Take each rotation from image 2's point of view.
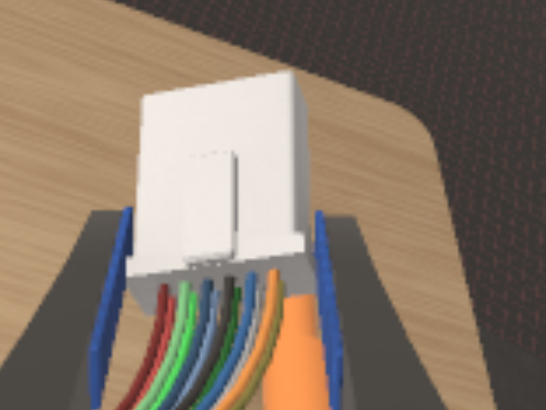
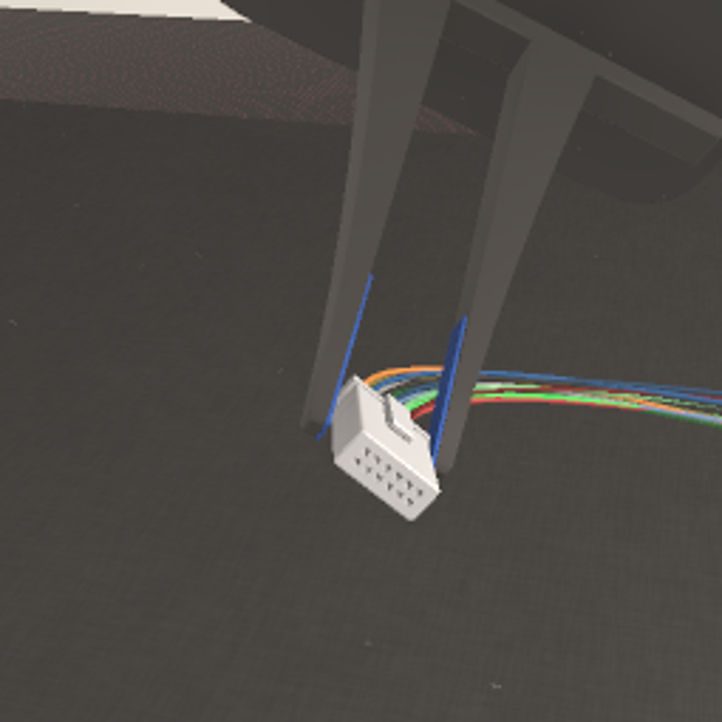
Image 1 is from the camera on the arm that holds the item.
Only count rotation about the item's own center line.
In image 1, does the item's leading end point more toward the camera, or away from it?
Away
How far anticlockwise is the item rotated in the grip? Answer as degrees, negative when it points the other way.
-16.6
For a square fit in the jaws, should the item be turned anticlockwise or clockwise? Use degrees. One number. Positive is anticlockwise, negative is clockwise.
16.6
